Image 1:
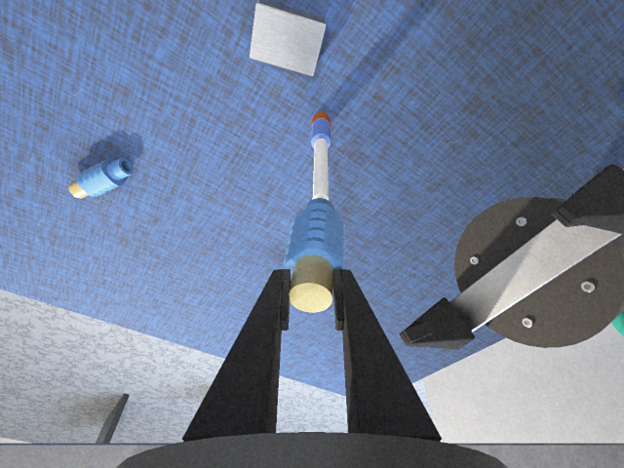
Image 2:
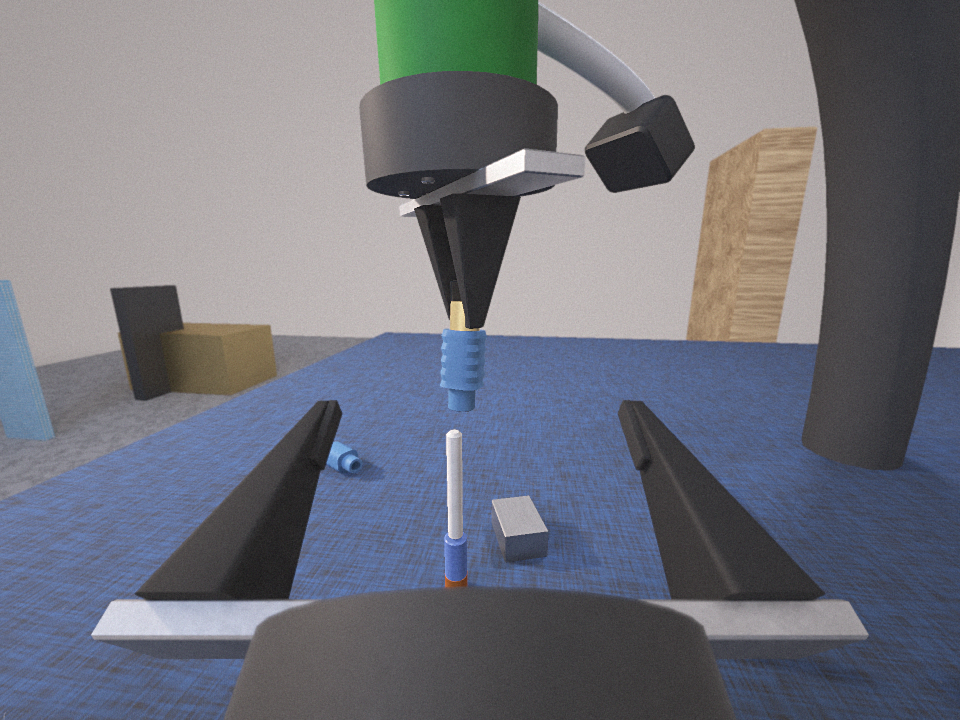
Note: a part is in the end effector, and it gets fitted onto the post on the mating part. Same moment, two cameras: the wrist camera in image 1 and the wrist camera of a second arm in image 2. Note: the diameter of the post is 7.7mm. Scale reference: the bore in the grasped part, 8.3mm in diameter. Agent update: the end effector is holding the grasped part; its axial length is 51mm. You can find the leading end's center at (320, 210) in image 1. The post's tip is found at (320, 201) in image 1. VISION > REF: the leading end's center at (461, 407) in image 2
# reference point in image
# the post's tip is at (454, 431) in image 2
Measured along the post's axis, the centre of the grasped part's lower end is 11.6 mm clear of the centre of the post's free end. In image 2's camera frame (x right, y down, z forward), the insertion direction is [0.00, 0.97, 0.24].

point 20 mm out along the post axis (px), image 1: (320, 229)
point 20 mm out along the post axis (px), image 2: (453, 392)
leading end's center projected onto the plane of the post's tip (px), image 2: (461, 429)
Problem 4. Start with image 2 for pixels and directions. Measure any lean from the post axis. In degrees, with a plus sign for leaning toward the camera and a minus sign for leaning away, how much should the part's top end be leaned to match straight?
+4.7°
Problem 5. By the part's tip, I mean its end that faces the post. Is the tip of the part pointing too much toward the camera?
Yes
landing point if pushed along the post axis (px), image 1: (320, 194)
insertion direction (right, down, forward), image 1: [0.02, -0.67, 0.74]
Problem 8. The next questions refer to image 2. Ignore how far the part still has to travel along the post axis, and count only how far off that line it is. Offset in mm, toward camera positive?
-2 mm
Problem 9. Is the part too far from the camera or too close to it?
Too far from the camera, by 2 mm.
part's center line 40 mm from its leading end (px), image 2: (464, 326)
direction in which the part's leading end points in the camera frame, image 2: [-0.05, 0.99, 0.15]
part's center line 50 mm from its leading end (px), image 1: (310, 295)
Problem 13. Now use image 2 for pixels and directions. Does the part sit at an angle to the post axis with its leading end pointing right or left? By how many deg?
left, 2.9 degrees
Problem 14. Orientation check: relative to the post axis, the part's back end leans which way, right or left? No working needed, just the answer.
right
